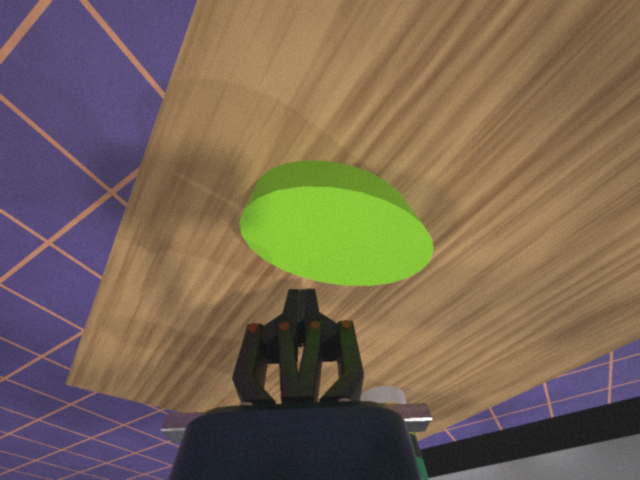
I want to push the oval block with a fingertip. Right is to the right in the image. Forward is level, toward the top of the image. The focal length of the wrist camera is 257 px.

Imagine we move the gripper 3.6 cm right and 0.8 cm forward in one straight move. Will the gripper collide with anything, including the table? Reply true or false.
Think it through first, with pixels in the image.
Path of the gripper's tip: (302, 302) to (362, 292)
Height above the table: 1.9 cm to 1.9 cm
Nothing is in the way.
Answer: false

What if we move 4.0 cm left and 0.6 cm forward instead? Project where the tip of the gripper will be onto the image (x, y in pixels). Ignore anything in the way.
(234, 297)

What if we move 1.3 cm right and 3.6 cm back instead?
(324, 338)

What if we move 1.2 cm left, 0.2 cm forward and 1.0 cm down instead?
(284, 289)

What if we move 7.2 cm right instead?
(420, 299)

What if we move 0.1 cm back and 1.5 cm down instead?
(303, 286)

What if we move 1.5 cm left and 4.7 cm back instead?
(284, 349)
